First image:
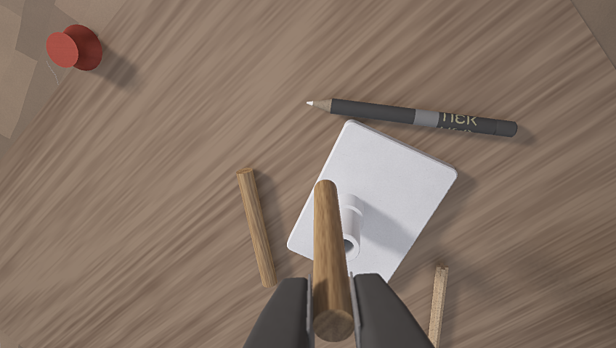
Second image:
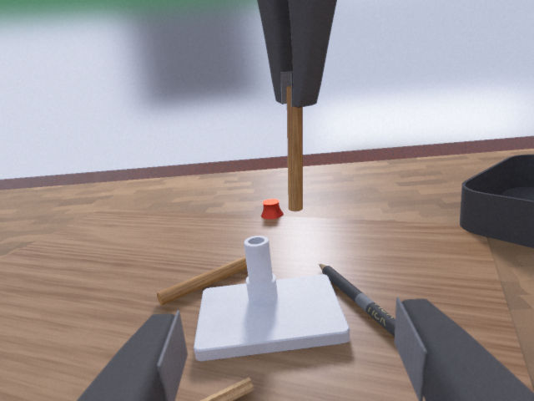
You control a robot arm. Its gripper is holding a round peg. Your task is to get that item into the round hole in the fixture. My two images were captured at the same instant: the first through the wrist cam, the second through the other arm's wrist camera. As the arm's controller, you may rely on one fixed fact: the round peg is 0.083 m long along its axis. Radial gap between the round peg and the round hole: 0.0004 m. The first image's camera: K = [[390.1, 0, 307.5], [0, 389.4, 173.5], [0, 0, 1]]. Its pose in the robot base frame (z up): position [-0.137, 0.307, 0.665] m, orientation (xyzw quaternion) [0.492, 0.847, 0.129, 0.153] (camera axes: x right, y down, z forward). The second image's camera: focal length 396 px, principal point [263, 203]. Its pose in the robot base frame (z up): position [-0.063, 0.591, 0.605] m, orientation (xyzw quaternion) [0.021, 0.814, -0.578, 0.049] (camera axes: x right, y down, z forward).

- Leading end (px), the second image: [295, 208]
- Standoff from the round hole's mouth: 10.9 mm
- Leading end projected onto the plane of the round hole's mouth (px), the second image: [296, 222]
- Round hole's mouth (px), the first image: [343, 248]
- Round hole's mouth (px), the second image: [256, 240]
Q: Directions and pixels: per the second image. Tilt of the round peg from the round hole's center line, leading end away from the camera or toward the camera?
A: Away
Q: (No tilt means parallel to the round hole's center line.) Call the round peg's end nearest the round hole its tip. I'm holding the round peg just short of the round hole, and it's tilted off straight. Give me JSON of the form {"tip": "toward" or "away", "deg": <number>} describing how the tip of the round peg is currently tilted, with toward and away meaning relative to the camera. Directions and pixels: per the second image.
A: {"tip": "away", "deg": 6}
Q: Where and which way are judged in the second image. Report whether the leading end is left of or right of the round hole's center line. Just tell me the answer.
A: Right
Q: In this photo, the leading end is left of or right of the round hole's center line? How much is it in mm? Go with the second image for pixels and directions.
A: 28.7 mm right
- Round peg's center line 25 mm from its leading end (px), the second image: [295, 175]
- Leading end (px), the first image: [325, 190]
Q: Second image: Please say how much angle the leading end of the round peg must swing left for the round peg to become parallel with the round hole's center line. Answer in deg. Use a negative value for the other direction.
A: -4
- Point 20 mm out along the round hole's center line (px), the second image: [252, 212]
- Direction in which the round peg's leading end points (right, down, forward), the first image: [0.02, -0.36, 0.93]
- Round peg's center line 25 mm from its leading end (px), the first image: [327, 216]
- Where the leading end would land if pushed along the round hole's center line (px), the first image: [327, 180]
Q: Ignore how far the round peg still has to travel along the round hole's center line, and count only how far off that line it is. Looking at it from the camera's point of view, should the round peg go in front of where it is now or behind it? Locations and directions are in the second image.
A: front
